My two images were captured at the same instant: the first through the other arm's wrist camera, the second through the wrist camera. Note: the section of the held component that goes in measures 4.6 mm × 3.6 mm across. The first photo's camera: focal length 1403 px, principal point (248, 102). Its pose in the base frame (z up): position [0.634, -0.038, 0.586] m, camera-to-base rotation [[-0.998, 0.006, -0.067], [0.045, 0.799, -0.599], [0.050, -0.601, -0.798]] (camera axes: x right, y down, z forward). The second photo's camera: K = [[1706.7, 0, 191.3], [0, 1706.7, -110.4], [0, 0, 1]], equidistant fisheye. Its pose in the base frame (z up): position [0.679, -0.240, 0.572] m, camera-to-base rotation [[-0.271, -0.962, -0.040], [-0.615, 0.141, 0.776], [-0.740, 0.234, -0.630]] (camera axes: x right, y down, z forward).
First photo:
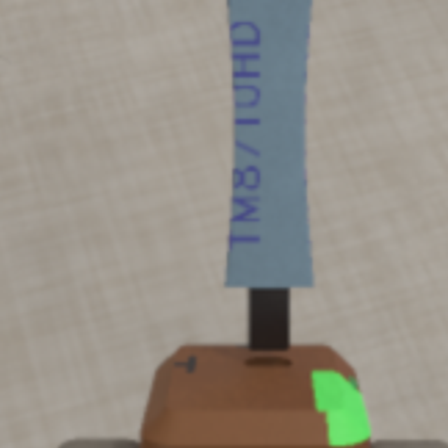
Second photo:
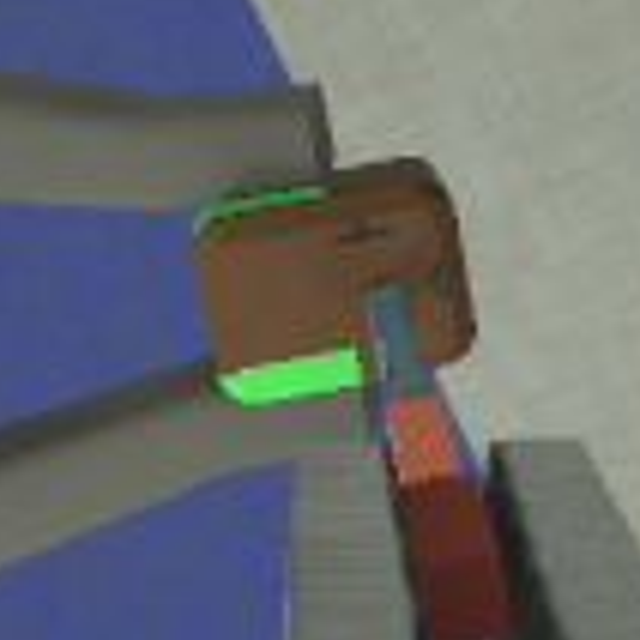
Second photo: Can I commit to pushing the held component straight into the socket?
Yes. It's lined up and straight, so slide it straight in.
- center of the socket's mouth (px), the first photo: (268, 362)
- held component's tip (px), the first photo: (269, 348)
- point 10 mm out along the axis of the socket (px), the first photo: (268, 269)
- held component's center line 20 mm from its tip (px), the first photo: (269, 160)
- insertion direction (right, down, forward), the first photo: [0.00, 1.00, 0.08]
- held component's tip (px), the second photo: (384, 308)
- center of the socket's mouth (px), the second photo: (380, 303)
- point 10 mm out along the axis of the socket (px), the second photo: (387, 331)
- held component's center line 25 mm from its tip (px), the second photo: (404, 383)
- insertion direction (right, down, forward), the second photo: [0.03, -0.05, 1.00]
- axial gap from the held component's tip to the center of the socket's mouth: 2 mm
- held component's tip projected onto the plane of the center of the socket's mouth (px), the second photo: (383, 304)
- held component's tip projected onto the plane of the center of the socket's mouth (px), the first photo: (269, 362)
